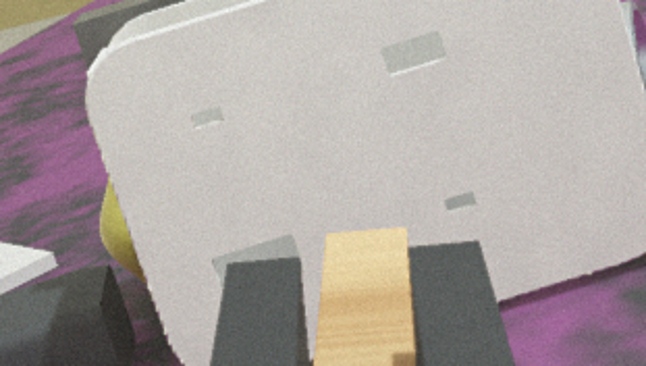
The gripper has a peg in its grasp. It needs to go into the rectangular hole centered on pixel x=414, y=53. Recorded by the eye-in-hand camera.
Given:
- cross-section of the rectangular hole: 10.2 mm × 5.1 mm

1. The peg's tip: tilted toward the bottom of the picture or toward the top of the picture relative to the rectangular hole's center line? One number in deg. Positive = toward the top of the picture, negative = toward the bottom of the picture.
-1
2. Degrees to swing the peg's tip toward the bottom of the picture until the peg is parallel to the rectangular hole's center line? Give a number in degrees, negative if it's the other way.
-1
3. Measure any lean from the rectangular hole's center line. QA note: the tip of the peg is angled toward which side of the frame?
Right
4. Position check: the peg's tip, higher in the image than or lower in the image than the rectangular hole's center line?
lower
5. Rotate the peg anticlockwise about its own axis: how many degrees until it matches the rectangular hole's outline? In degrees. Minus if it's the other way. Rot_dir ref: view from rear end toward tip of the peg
13
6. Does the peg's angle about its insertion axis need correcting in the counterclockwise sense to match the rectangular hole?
Yes.
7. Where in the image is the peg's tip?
(367, 248)
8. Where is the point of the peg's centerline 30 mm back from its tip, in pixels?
(366, 336)
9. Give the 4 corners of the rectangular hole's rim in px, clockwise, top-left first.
(379, 48), (439, 29), (448, 58), (388, 77)
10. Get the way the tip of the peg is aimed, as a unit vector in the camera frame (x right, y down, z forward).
[-0.03, -0.18, 0.98]
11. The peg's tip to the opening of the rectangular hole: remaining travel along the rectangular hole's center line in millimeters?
Hard to tell when looking along the axis: roughly 52 to 80 mm. A side view would help.
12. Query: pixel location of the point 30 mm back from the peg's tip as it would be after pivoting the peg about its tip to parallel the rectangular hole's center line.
(375, 341)
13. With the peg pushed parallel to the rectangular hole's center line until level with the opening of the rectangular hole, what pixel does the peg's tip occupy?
(355, 106)
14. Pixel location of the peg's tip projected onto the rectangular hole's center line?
(446, 177)
